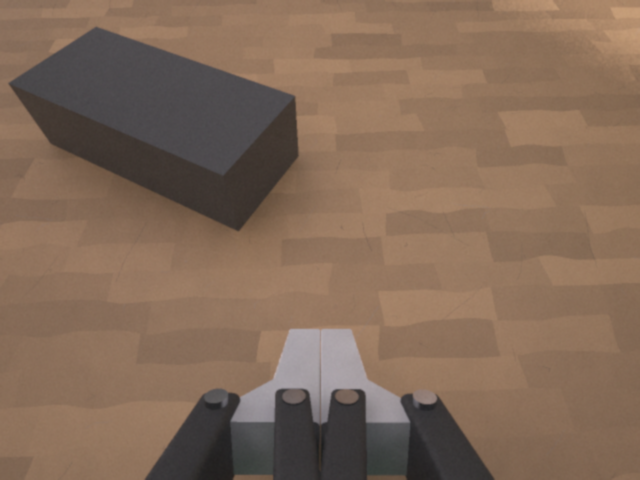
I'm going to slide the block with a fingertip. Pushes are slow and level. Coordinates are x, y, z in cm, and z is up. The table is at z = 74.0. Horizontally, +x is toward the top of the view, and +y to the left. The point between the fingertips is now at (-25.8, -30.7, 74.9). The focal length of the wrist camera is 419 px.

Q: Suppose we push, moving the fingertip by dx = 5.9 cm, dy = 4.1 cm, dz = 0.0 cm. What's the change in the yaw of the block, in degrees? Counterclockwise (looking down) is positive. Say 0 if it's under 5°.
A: 0

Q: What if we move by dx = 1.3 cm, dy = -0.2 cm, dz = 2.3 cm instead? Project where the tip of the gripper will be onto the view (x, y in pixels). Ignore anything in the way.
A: (330, 267)
